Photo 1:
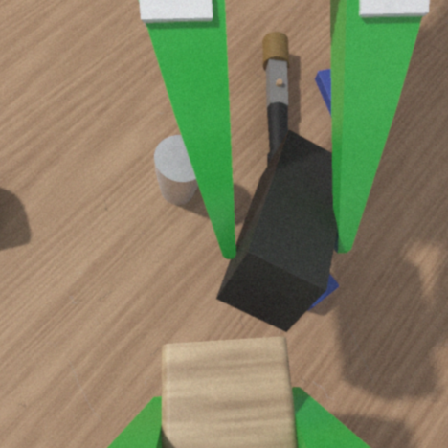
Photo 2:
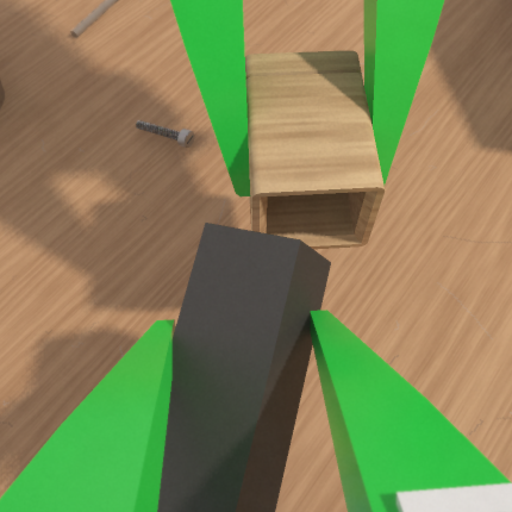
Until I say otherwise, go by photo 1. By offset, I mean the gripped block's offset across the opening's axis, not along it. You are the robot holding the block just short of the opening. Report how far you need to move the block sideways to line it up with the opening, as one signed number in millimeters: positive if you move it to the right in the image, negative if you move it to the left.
-13 mm
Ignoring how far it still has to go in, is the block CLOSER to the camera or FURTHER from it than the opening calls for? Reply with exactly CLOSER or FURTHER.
CLOSER
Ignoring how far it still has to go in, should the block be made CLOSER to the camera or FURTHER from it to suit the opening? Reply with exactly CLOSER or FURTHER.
FURTHER
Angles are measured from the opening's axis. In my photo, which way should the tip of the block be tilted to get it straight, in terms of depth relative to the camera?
Away from the camera
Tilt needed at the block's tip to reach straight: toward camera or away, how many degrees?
Away, 19°
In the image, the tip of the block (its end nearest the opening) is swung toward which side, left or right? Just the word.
left
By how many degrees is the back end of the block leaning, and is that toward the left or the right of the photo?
17°, toward the right.
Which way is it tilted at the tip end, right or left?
left
